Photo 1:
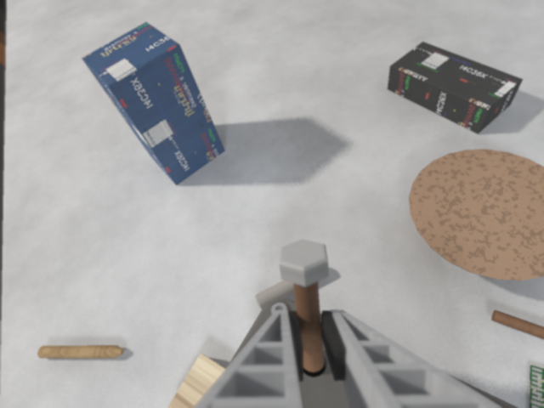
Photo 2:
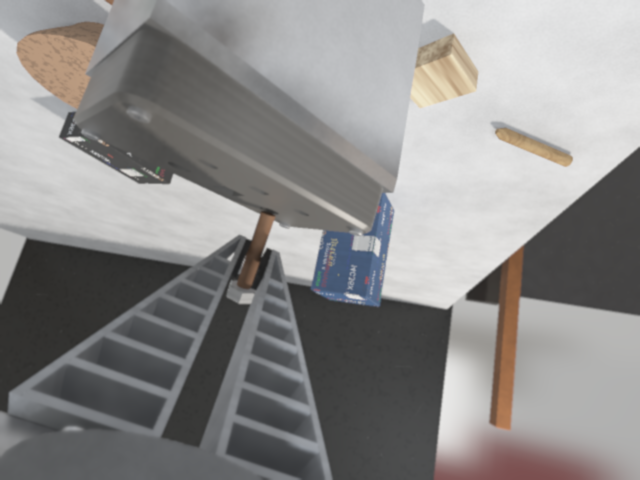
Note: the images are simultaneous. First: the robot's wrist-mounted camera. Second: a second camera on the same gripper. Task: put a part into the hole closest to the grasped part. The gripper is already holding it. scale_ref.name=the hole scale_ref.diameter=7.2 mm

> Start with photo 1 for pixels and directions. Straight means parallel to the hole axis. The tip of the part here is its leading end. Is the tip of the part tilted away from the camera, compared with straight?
No
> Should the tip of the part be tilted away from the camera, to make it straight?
Yes
